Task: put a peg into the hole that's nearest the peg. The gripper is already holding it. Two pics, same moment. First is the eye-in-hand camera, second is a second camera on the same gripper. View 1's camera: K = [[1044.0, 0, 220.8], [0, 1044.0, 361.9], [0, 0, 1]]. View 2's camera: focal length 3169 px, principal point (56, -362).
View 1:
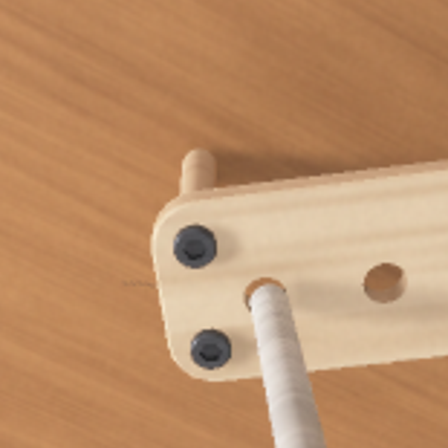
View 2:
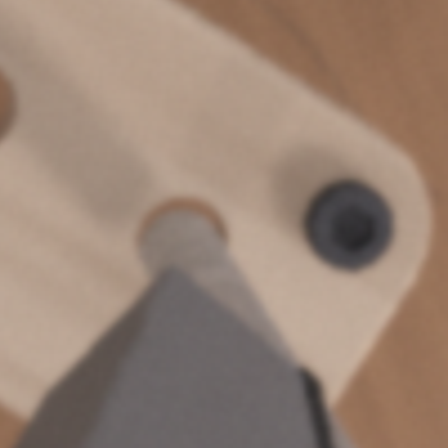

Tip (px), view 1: (269, 302)
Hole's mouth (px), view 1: (265, 297)
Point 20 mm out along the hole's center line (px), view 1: (272, 376)
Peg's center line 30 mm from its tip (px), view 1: (296, 428)
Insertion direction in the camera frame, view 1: [0.00, -0.49, 0.87]
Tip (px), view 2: (180, 250)
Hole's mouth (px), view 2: (182, 242)
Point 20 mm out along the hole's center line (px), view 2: (251, 328)
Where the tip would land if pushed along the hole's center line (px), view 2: (173, 242)
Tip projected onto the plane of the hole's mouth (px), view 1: (268, 294)
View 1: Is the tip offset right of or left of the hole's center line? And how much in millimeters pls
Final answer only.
Right, 0.4 mm
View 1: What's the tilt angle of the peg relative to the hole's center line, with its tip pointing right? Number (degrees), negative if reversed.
-3
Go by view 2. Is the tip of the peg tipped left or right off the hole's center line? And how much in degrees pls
Right, 3°
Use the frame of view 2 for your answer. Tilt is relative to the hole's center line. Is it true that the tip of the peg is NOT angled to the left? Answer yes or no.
yes
